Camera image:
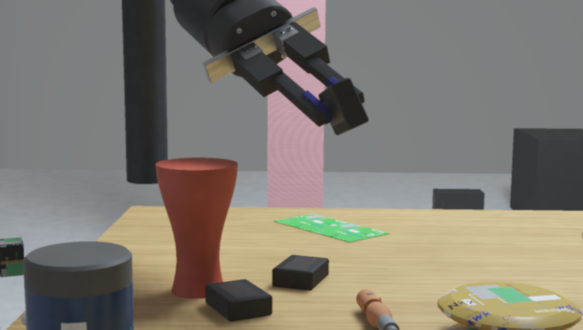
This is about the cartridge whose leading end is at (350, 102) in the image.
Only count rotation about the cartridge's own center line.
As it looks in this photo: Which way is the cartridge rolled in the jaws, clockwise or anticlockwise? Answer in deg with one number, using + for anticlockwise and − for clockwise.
-5
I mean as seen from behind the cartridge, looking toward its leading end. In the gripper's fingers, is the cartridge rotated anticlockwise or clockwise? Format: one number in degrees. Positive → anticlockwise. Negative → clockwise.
5
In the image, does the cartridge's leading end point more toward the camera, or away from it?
Toward
